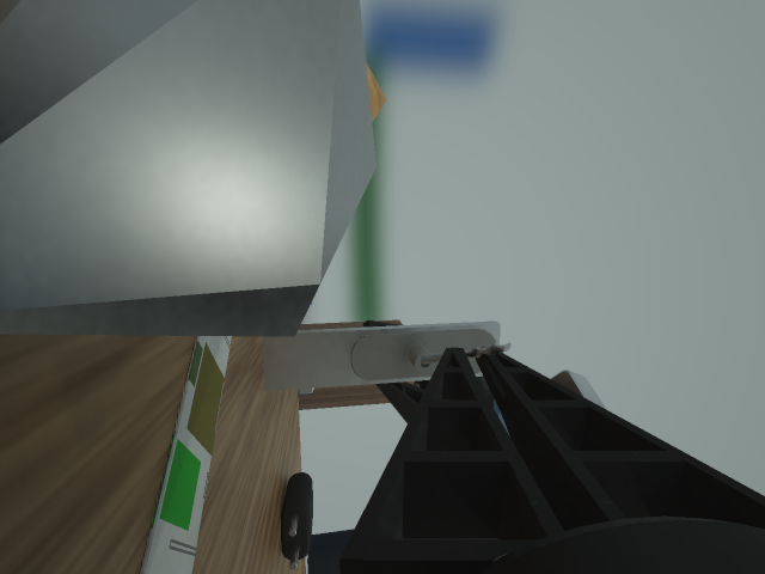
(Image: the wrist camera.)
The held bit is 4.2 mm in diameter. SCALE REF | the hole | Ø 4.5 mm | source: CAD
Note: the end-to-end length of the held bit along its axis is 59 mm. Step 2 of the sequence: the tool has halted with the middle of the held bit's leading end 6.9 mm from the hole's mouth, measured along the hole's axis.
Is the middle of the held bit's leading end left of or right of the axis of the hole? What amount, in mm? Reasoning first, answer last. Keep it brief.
Leading end at (424, 360), hole at (425, 363)
Gap along the axis ≈ 6.9 mm
Pushed straight in, it lands at (420, 355)
Its miss has a component of 5.1 px left
Scale that way ≈ 1.96 px/mm
Offset = 5.1 / 1.96 = 2.6 mm
Final answer: 2.6 mm left

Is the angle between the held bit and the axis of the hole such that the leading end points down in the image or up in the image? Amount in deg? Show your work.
Leading end at (424, 360)
50 mm back along its center line: (489, 349)
If it were straight, that would be at (461, 403)
The difference has a component of 47.9 px up in the image
At about 2.78 px/mm, that's 47.9 / 2.78 = 17.2 mm
Its back end leans asin(17.2 / 50) = 20° that way, so its leading end points down in the image
Final answer: 20° down

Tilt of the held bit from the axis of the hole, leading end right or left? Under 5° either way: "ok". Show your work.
Leading end at (424, 360)
50 mm back along its center line: (489, 349)
If it were straight, that would be at (461, 403)
The difference has a component of 32.1 px right
At about 2.73 px/mm, that's 32.1 / 2.73 = 11.8 mm
Its back end leans asin(11.8 / 50) = 14° that way, so its leading end points left
Final answer: left

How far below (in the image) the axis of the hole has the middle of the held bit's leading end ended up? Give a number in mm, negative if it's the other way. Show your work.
Leading end at (424, 360), hole at (425, 363)
Gap along the axis ≈ 6.9 mm
Pushed straight in, it lands at (420, 355)
Its miss has a component of 7.9 px up in the image
Scale that way ≈ 1.96 px/mm
Offset = 7.9 / 1.96 = 4.0 mm
Final answer: -4.0
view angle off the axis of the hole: 23°
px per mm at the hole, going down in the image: 2.0
